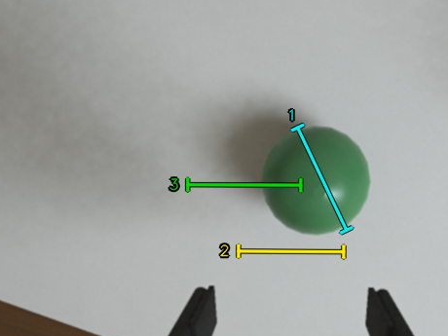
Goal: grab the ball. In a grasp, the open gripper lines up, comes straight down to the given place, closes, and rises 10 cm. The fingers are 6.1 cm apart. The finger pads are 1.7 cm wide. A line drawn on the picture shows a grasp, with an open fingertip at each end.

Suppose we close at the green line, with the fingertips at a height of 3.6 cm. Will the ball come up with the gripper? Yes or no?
No
